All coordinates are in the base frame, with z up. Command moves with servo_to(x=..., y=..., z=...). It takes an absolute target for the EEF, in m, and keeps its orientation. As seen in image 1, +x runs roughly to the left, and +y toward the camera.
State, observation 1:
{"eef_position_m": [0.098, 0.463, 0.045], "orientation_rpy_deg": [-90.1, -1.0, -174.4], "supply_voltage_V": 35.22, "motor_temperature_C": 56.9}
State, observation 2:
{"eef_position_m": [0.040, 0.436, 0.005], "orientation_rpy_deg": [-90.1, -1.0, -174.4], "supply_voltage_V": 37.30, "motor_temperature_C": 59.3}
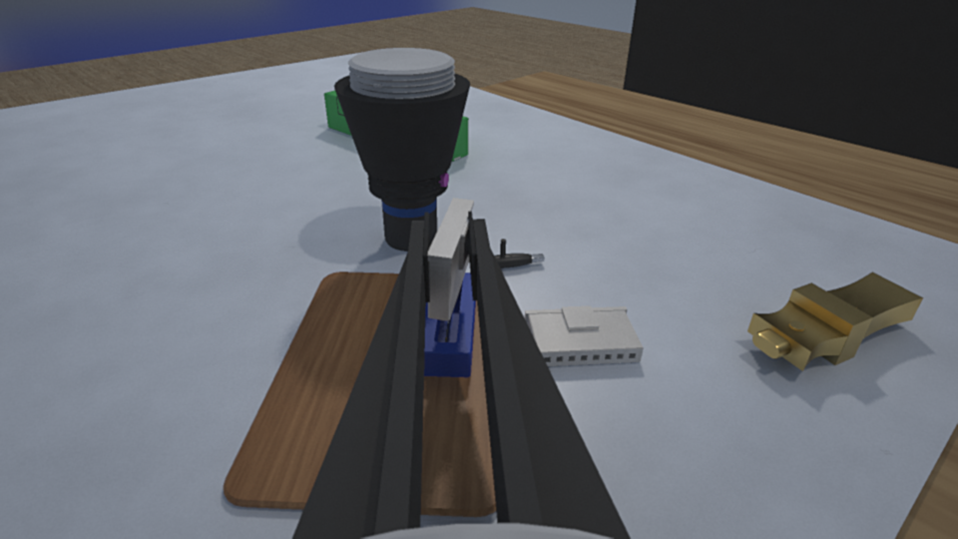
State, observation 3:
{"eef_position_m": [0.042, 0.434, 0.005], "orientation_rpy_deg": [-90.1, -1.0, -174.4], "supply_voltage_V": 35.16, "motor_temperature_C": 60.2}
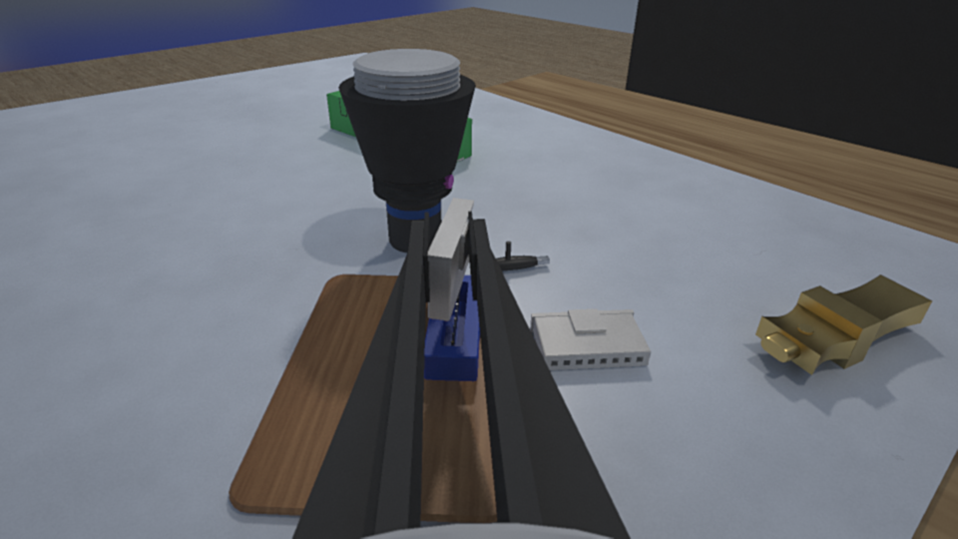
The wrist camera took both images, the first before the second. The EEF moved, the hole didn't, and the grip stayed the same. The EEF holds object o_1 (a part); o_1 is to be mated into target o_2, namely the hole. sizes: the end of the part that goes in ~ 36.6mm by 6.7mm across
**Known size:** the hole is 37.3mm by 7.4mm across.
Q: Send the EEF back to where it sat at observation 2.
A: servo_to(x=0.040, y=0.436, z=0.005)
